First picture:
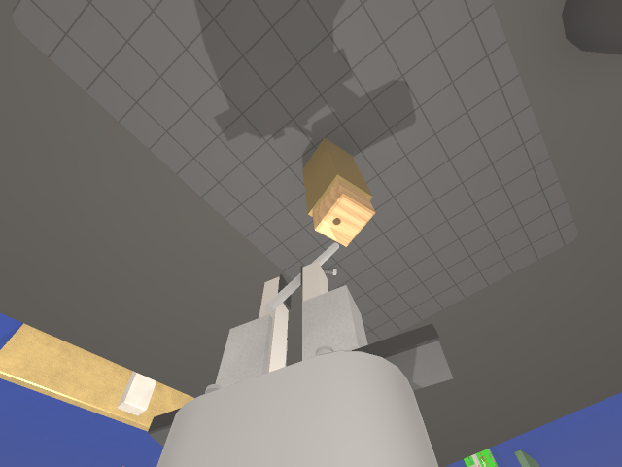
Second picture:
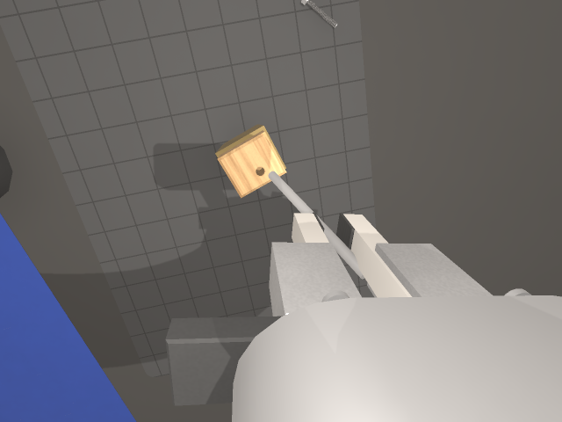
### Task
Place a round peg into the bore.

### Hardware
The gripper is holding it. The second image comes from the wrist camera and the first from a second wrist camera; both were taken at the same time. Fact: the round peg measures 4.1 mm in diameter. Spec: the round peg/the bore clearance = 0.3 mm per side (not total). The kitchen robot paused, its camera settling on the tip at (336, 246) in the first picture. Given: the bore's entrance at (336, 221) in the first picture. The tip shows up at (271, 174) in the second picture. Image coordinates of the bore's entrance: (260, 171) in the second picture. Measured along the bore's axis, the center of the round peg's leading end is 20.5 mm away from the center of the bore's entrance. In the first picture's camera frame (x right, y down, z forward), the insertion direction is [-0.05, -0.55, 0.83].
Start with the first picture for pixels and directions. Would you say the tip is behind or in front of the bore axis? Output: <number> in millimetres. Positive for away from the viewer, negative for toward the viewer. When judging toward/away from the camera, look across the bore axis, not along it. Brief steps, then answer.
Tip at (336, 246), bore at (336, 221)
Gap along the axis ≈ 20.5 mm
Pushed straight in, it lands at (331, 227)
Its miss has a component of 3.8 px away from the viewer
Scale that way ≈ 1.41 px/mm
Offset = 3.8 / 1.41 = 2.7 mm
=> +2.7
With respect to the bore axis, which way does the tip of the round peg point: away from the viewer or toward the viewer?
Away
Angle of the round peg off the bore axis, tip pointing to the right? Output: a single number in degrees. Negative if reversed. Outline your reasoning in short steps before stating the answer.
Tip at (336, 246)
50 mm back along its center line: (289, 289)
If it were straight, that would be at (351, 311)
The difference has a component of 54.2 px to the left
At about 2.3 px/mm, that's 54.2 / 2.3 = 23.6 mm
Its rear end leans asin(23.6 / 50) = 28° that way, so its tip points to the right
=> +28
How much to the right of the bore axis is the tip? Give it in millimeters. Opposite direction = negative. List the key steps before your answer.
Tip at (336, 246), bore at (336, 221)
Gap along the axis ≈ 20.5 mm
Pushed straight in, it lands at (331, 227)
Its miss has a component of 6.4 px to the left
Scale that way ≈ 1.66 px/mm
Offset = 6.4 / 1.66 = 3.9 mm
=> -3.9
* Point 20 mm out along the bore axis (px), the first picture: (341, 240)
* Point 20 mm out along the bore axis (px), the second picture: (262, 178)
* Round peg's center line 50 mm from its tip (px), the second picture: (336, 243)
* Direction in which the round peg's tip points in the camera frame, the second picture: [-0.48, -0.60, 0.64]
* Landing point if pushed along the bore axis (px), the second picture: (268, 168)
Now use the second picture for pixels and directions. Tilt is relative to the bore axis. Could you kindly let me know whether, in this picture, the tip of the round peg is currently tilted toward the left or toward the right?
The tip is tilted toward the left.
